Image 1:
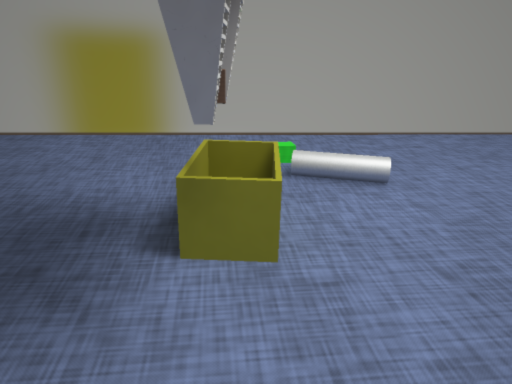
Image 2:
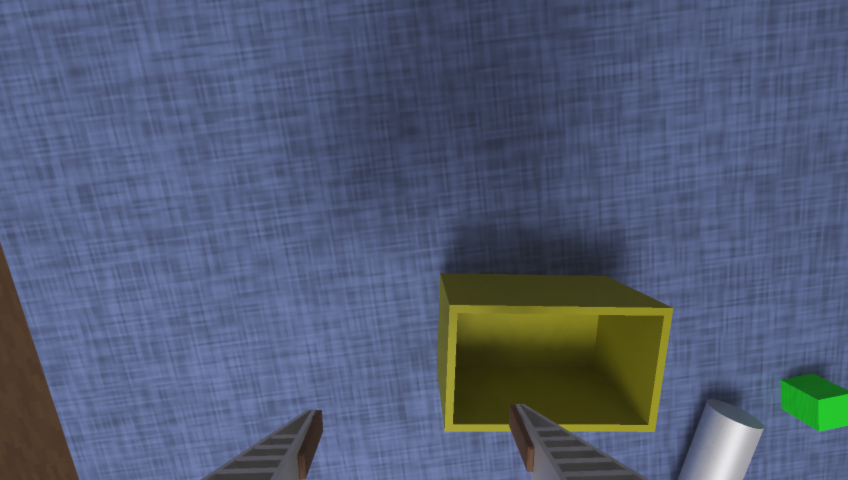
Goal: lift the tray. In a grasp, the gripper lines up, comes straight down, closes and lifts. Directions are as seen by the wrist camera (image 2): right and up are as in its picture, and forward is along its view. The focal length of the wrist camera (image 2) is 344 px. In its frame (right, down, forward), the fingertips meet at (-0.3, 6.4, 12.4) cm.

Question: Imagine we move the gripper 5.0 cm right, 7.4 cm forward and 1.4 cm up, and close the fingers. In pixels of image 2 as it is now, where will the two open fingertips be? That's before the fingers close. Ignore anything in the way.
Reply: (447, 328) and (563, 325)

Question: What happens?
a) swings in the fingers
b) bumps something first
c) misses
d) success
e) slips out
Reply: b

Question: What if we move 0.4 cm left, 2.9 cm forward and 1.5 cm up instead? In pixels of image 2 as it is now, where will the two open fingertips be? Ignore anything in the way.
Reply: (332, 352) and (483, 349)

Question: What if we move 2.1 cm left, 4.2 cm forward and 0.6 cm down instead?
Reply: (304, 386) and (443, 383)

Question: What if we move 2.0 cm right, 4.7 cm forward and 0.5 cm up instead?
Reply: (390, 359) and (524, 356)
